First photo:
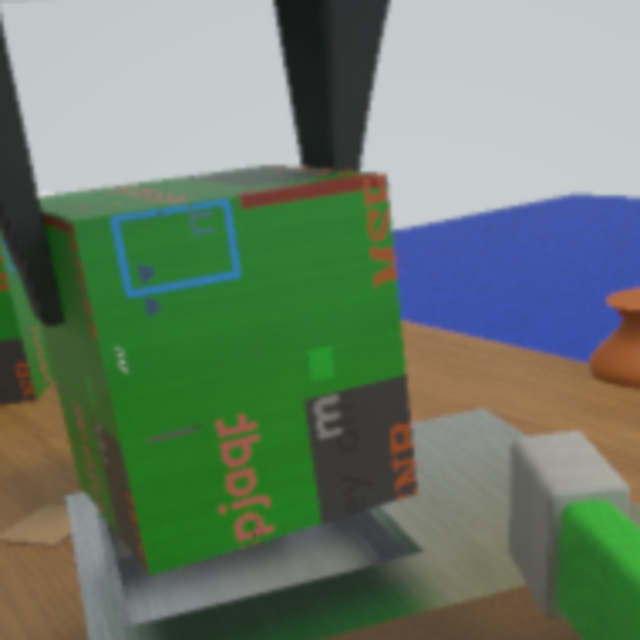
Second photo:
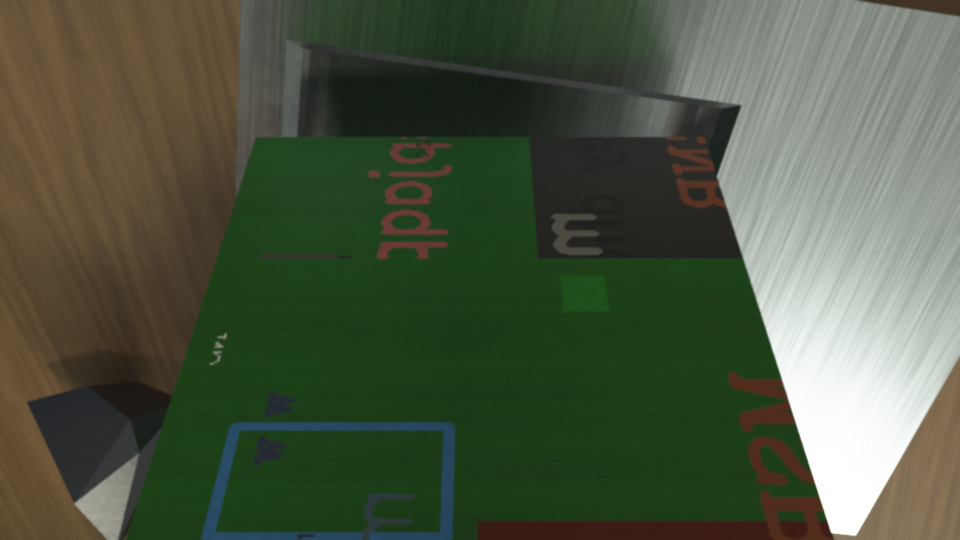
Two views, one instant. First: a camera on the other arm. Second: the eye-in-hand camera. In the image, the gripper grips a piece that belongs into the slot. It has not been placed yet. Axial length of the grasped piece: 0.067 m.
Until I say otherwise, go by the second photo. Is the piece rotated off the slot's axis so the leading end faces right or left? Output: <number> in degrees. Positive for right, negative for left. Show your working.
Leading end at [479, 308]
30 mm back along its center line: [479, 457]
If it were straight, that would be at [479, 457]
The difference has a component of 0.0 px left
At about 7.79 px/mm, that's 0.0 / 7.79 = 0.0 mm
Its rear end leans asin(0.0 / 30) = 0° that way
Final answer: 0
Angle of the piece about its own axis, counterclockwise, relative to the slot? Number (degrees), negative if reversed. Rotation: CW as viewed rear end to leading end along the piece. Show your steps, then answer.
Across its leading end, its midline runs from [281, 308] to [678, 308]
Matched to the slot, that would run from [280, 284] to [672, 331]
So it's rolled about 9° counterclockwise
Final answer: 9
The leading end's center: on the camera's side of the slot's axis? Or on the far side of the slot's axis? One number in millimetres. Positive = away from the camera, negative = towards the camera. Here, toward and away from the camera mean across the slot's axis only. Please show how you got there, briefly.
The second photo: leading end at [479, 308], slot at [482, 255]
The first photo: leading end at [240, 490], slot at [246, 531]
Let g be the gap along the axis, d the offset away from the second photo's camera, and s the offset to the right in the second photo
s ≈ -0.4 mm
In the second photo it looks 7.9 mm out along the axis: 0.6 g + 0.8 d = 7.9
In the first photo it looks 9.3 mm out along the axis: 0.92 g - 0.38 d + 0.12 s = 9.3
Solving: g = 10.9 mm, d = 1.7 mm
Final answer: 1.7
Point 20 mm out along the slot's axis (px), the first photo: [233, 451]
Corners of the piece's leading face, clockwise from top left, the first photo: [80, 487], [305, 428], [418, 494], [150, 577]
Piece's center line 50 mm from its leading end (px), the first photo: [202, 271]
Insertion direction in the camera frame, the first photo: [0.09, 0.91, 0.39]
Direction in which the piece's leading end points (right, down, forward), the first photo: [0.09, 0.91, 0.39]
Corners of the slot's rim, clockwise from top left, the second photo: [300, 55], [724, 115], [623, 411], [281, 372]
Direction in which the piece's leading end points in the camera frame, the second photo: [0.00, -0.61, 0.79]
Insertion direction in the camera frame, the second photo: [0.00, -0.61, 0.79]
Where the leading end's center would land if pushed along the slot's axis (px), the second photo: [479, 264]
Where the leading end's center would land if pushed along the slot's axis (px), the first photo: [247, 534]
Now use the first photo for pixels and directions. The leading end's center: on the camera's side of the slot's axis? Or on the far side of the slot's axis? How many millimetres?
Camera's side, 1.7 mm
